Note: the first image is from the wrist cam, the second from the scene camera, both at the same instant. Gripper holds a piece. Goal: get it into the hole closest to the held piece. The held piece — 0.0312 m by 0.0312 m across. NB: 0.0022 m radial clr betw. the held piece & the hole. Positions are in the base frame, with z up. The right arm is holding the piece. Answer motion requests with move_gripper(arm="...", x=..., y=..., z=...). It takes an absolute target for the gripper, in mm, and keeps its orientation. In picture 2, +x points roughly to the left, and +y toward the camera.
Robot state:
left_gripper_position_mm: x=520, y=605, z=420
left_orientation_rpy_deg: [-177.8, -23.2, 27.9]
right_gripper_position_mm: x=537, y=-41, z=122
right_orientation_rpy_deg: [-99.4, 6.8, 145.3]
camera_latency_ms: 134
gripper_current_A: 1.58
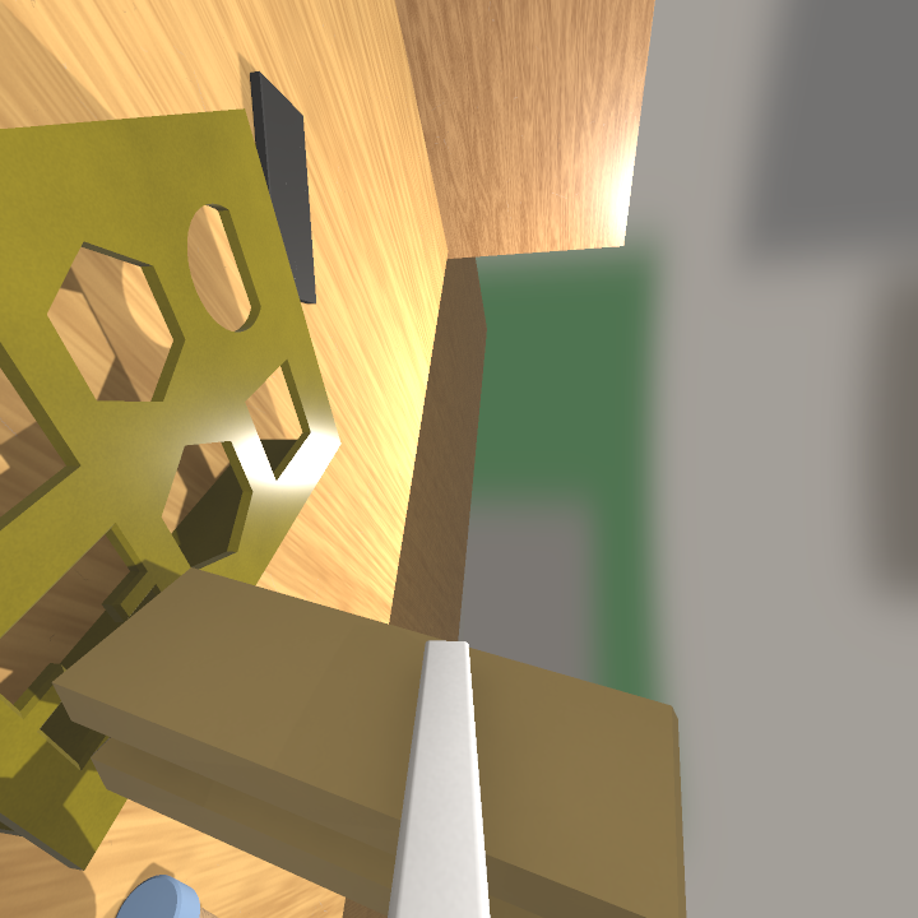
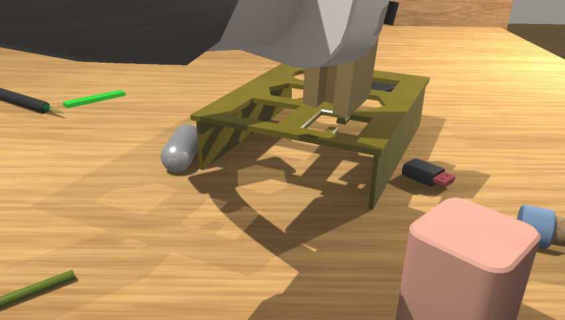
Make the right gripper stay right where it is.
move_gripper(arm="right", x=537, y=-41, z=122)
